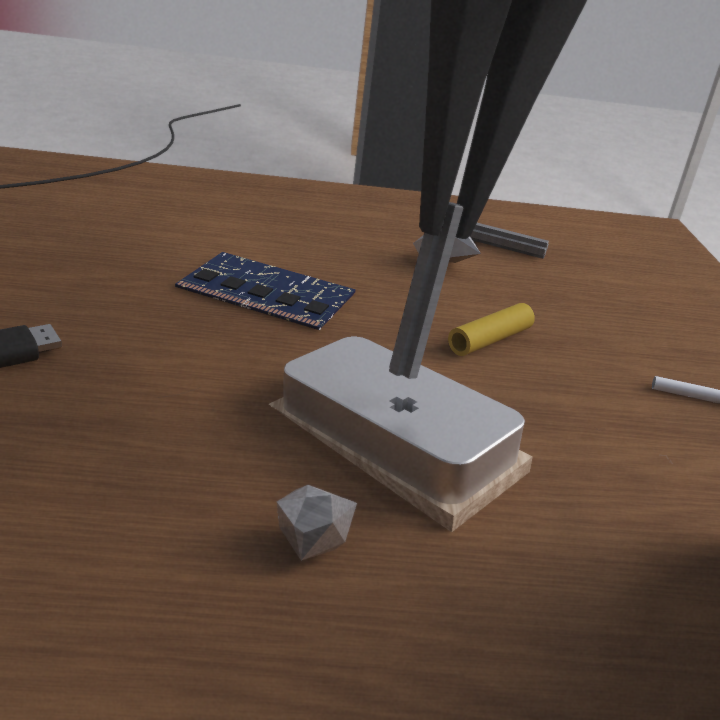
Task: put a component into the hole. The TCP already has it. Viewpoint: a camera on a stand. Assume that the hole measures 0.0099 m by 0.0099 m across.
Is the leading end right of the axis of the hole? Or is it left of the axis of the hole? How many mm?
Left, 1.4 mm
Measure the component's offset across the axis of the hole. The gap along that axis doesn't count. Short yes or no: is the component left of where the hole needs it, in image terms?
Yes
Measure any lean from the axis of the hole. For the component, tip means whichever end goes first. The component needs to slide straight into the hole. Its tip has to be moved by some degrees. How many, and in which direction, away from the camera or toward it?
13 degrees, away from the camera.
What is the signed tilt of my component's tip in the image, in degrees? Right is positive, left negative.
-9°
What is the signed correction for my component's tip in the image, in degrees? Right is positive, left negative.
9°
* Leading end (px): (402, 373)
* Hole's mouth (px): (403, 404)
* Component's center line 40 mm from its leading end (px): (434, 255)
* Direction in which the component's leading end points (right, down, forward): [-0.23, 0.93, 0.27]
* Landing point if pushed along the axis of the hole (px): (399, 405)
